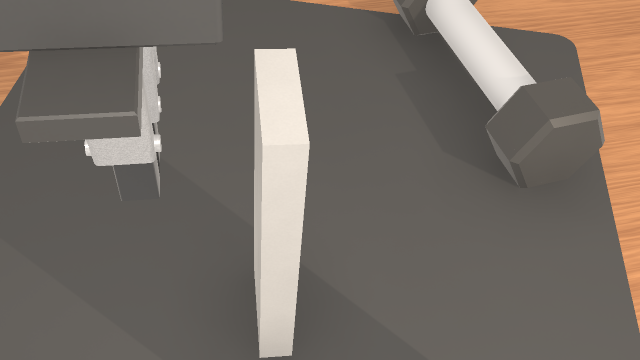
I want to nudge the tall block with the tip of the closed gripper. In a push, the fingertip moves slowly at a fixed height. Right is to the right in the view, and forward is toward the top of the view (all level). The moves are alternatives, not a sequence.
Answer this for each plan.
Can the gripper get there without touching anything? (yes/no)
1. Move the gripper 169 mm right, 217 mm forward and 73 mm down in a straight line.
no
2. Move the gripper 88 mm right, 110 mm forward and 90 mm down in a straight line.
no
